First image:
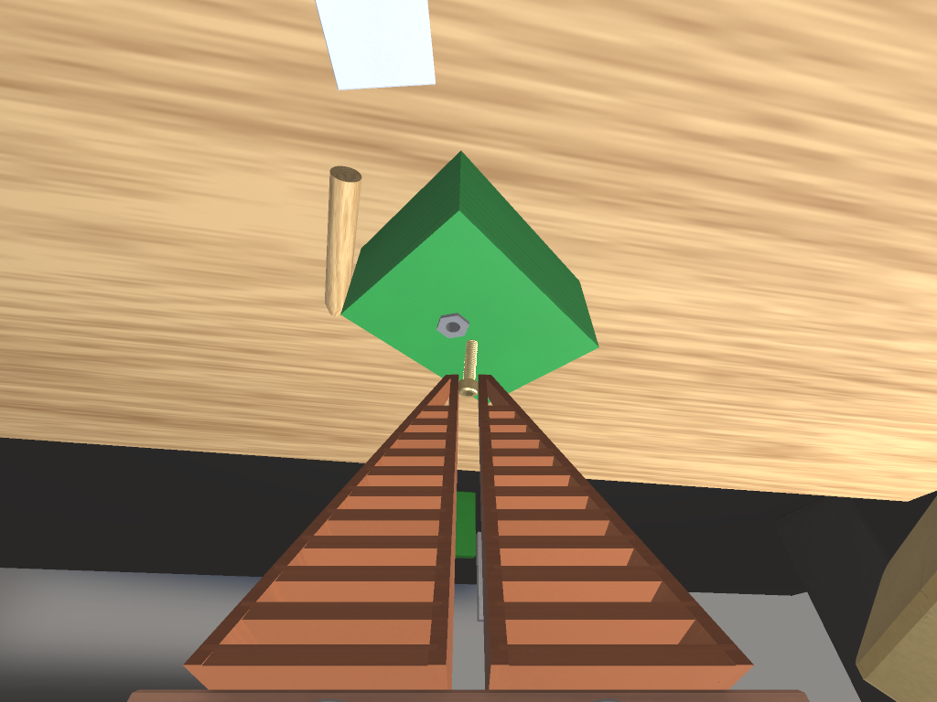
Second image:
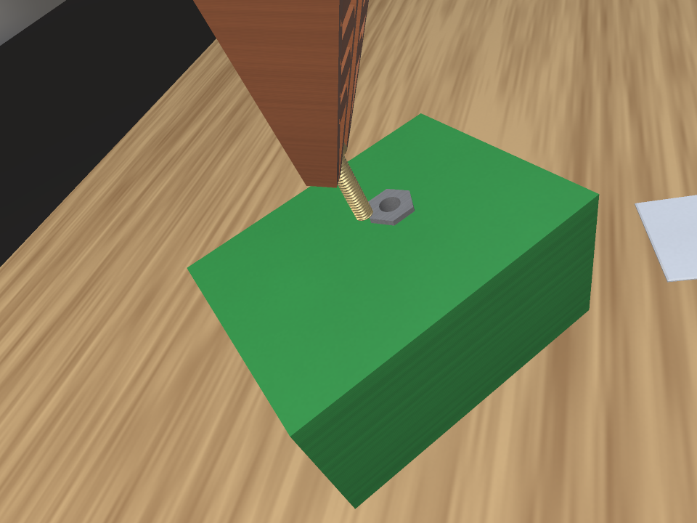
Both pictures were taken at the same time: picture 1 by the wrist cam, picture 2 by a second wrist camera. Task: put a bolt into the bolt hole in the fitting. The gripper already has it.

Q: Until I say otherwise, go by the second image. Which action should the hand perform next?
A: Tilt the bolt's back end 7.1° to the right and 7.1° toward the viewer, pivoting on its leading end. Shift the bolt 5.8 mm to the right and 4.8 mm away from the viewer. Then slide it straight in.
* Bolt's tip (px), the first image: (472, 342)
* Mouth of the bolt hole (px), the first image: (452, 327)
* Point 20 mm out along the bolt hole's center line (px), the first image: (451, 374)
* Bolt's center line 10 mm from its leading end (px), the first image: (469, 368)
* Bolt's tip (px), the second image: (364, 215)
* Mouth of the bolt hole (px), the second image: (389, 204)
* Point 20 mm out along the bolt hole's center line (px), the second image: (365, 127)
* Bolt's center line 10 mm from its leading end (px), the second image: (344, 177)
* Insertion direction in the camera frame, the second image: [0.29, 0.66, 0.70]
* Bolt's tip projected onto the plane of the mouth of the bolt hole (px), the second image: (369, 226)
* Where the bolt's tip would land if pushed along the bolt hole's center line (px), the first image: (472, 335)
